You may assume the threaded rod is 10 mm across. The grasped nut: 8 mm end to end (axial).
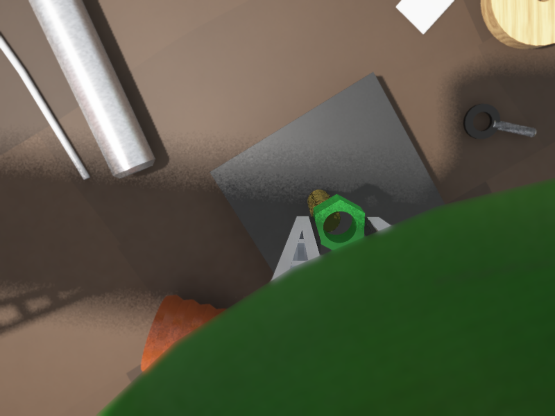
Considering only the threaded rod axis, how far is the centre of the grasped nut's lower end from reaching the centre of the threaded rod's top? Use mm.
Unclear when looking along the axis: probably 0 to 5 mm. A side view would settle it.

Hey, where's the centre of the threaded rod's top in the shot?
(326, 219)

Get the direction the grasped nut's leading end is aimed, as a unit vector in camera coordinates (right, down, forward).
[0.00, -0.26, 0.97]

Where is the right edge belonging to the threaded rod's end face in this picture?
(340, 219)

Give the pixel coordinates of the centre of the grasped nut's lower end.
(336, 219)

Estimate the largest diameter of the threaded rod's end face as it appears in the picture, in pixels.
28

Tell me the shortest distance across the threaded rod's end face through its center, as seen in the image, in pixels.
27

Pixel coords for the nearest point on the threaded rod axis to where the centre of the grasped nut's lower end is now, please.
(326, 219)

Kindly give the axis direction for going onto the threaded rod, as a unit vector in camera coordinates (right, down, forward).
[0.02, -0.19, 0.98]

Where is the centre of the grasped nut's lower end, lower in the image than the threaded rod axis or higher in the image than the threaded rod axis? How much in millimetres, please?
0.0 mm

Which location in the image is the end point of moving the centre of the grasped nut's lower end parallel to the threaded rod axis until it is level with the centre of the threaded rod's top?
(336, 219)

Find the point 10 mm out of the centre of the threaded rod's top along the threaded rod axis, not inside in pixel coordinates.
(329, 225)
